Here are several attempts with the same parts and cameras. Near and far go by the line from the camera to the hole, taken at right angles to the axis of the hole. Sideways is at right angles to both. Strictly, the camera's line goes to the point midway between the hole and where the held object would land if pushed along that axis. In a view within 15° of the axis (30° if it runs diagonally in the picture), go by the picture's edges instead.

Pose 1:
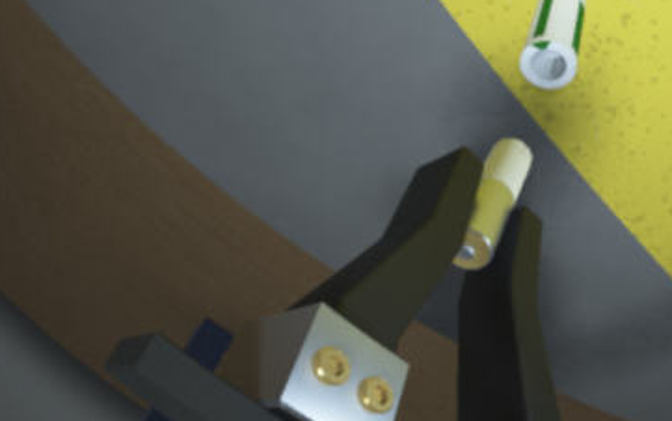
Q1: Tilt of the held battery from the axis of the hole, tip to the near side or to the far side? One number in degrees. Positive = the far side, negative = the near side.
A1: 14
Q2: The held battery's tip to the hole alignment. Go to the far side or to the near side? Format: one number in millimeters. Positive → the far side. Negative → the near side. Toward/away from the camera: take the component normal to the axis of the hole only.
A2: -4.2
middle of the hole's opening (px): (548, 65)

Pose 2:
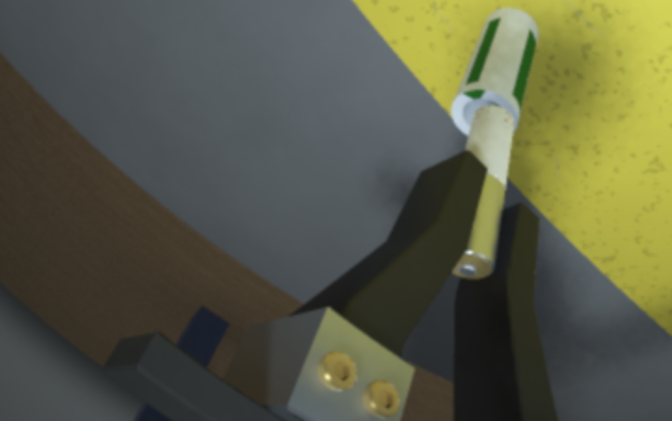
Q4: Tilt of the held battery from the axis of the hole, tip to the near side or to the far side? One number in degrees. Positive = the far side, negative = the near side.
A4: -3
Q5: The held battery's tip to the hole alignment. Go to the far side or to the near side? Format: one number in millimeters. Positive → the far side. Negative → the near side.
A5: 3.0
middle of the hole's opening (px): (484, 116)

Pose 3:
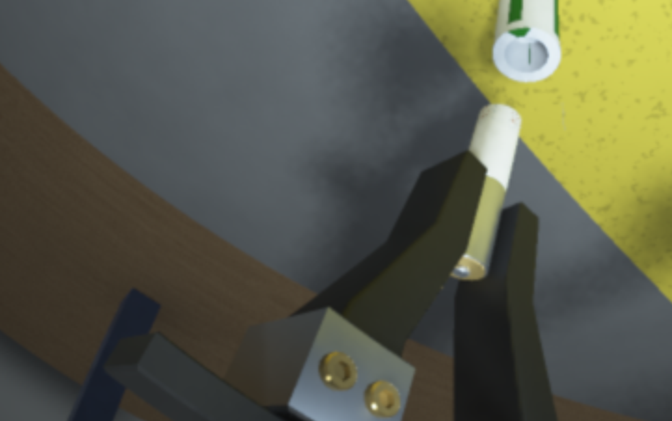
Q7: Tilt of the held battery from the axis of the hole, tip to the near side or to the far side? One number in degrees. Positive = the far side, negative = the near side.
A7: -5
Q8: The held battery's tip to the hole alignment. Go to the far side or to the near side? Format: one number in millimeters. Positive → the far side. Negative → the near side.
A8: -9.6
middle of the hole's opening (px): (526, 55)

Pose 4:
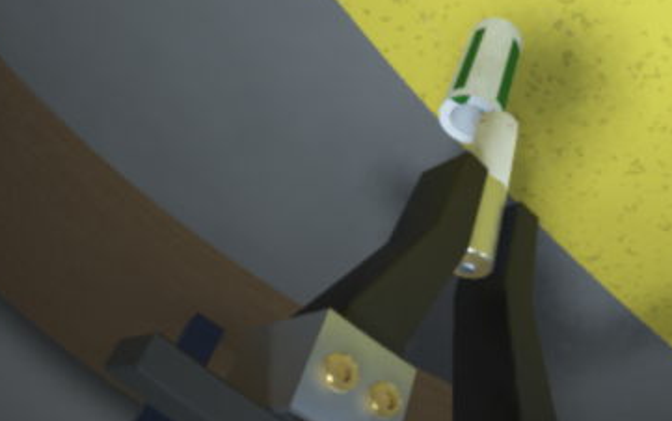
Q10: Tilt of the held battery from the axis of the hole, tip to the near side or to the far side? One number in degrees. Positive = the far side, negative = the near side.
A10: -1
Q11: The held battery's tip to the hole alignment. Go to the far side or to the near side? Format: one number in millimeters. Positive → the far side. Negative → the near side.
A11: 10.3
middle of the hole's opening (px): (470, 120)

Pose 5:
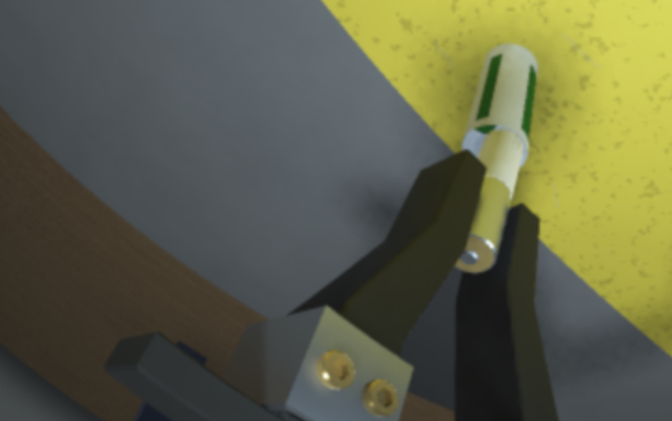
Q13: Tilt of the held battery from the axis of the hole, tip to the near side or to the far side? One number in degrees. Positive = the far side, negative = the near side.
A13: 9
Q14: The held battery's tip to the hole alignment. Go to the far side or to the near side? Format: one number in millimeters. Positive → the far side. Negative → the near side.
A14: 5.5
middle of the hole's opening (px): (494, 150)

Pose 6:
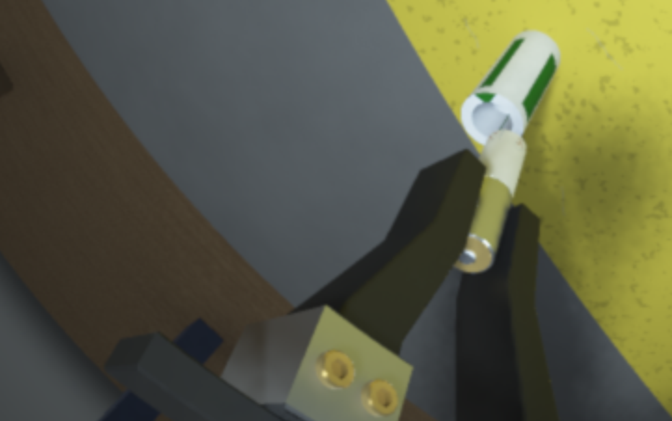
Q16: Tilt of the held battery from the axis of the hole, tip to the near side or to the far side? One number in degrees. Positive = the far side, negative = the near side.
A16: 7
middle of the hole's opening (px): (491, 120)

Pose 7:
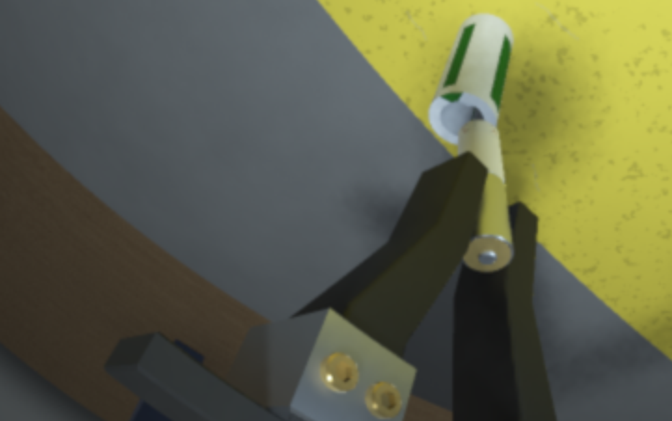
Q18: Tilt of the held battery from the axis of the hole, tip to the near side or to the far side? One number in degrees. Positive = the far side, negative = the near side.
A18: 8
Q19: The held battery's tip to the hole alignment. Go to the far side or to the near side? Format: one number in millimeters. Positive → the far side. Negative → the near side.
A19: -3.0
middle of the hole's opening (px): (462, 119)

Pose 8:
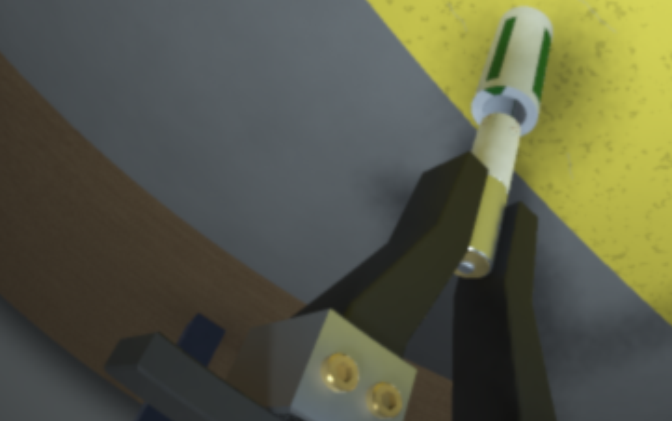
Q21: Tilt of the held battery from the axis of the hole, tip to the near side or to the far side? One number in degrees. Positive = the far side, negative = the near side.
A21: 0
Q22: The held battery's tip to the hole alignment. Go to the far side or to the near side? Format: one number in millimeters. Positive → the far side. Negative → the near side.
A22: 0.0
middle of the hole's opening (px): (504, 112)
